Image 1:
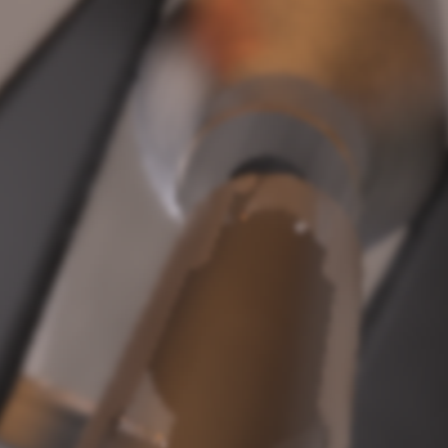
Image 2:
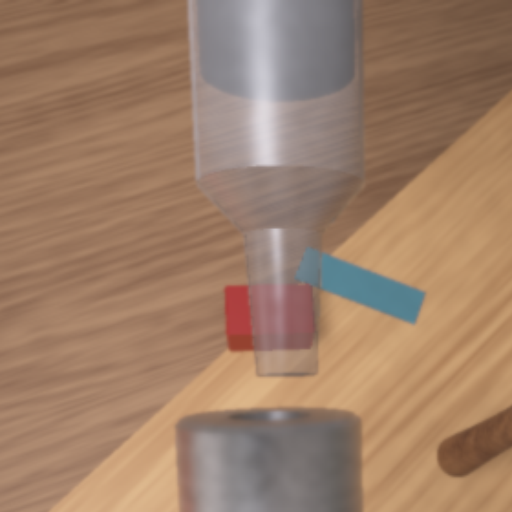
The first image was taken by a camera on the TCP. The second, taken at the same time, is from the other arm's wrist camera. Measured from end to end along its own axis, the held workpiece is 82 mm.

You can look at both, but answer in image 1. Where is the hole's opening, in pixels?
[266, 196]

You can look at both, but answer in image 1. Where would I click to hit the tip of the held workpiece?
[285, 205]

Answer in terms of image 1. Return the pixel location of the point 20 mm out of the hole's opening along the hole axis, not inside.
[234, 299]

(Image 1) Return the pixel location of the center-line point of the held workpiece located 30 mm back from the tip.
[232, 395]

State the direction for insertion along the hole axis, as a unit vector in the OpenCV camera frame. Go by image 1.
[0.09, -0.13, 0.99]

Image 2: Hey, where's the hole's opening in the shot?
[269, 415]

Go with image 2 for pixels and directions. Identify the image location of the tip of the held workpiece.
[287, 375]

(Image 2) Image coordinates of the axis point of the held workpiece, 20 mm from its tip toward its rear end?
[277, 55]

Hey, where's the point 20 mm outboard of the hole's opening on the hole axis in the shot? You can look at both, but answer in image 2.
[259, 97]

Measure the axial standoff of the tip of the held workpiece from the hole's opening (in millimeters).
3 mm

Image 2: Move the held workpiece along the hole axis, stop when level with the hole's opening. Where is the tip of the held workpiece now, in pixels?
[288, 414]

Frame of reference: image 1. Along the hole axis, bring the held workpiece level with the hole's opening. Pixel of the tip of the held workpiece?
[287, 194]

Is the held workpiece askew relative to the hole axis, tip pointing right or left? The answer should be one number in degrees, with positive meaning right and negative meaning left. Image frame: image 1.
0

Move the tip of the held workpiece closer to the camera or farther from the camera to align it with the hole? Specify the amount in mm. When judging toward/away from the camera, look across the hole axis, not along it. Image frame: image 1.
Farther, 1 mm

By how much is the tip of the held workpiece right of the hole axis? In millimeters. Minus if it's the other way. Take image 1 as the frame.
1

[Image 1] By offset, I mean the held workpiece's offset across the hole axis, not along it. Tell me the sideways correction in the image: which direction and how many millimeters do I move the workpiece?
Left, 1 mm

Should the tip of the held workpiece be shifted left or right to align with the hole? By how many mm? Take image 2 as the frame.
Left, 1 mm

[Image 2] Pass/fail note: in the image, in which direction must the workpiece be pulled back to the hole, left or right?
Left
